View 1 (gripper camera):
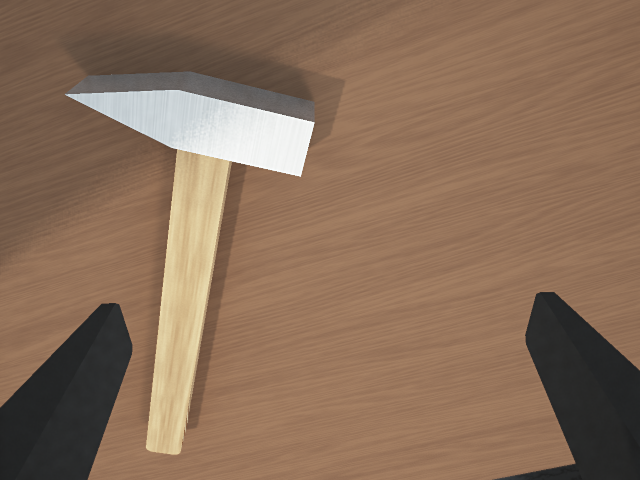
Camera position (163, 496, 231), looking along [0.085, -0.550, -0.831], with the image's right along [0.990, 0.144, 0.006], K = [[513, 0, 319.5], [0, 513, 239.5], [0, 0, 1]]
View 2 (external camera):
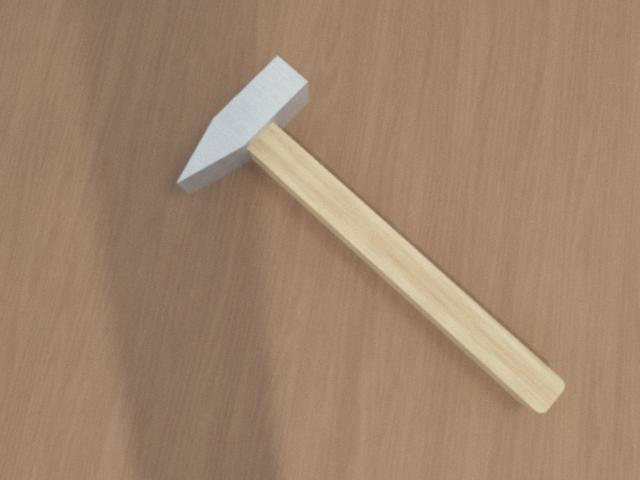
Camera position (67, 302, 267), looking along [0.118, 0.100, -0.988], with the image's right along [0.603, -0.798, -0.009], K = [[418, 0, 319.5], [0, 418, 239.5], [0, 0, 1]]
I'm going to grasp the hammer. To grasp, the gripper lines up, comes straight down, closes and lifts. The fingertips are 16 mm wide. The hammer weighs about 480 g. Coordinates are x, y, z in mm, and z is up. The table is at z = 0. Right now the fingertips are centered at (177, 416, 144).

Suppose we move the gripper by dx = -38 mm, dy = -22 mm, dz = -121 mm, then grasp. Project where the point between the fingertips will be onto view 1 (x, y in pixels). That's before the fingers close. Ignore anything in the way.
(230, 159)

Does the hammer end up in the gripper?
No.
